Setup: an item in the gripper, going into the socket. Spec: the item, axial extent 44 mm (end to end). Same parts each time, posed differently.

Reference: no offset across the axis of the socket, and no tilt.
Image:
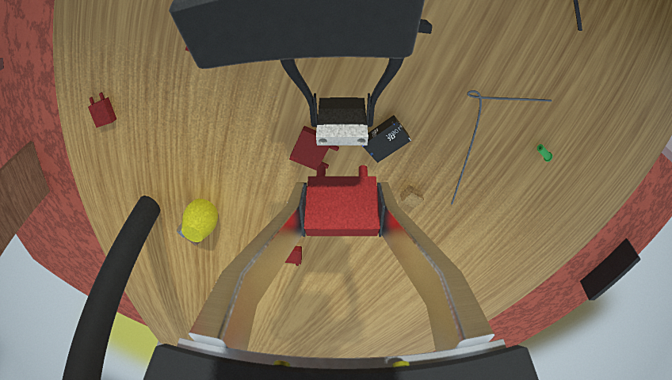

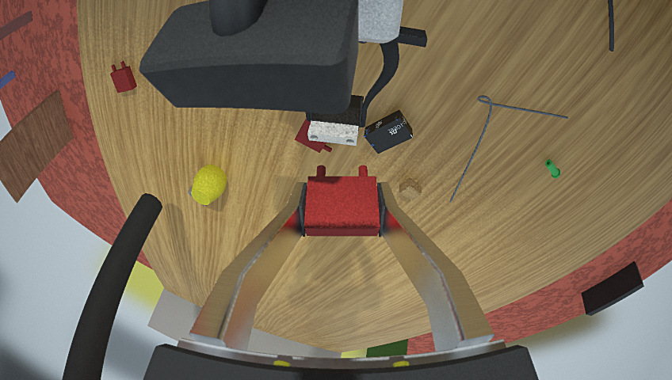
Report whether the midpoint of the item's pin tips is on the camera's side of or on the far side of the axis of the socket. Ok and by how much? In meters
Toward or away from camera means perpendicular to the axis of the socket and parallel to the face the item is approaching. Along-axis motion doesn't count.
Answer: camera's side, 0.0106 m

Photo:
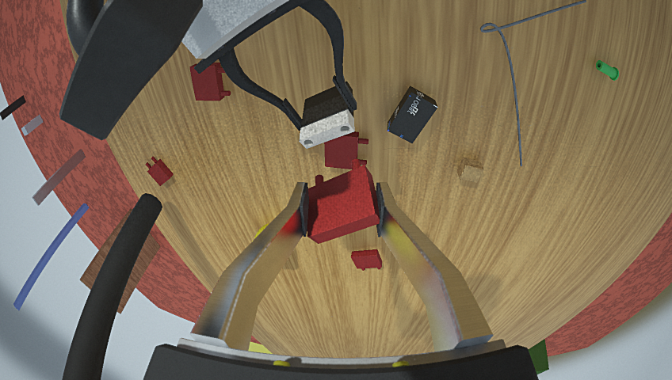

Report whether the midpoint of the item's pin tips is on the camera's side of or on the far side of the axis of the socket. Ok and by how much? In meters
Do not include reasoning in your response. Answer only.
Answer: far side, 0.0163 m

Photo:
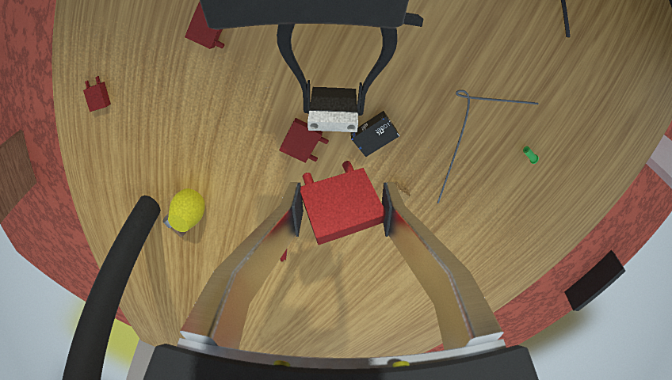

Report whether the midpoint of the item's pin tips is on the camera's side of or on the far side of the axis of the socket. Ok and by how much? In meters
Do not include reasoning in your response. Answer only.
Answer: far side, 0.0036 m

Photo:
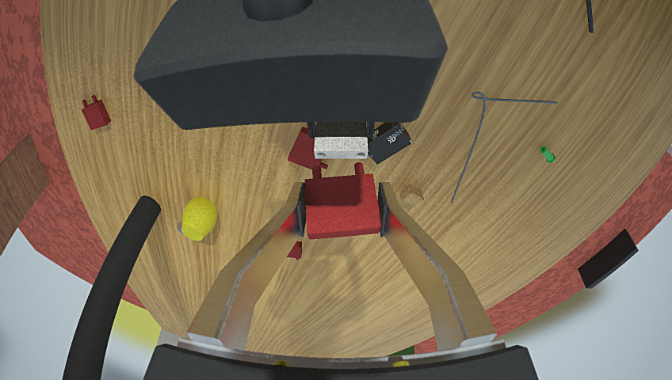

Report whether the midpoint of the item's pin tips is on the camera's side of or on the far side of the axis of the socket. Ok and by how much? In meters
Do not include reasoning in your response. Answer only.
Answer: camera's side, 0.0036 m
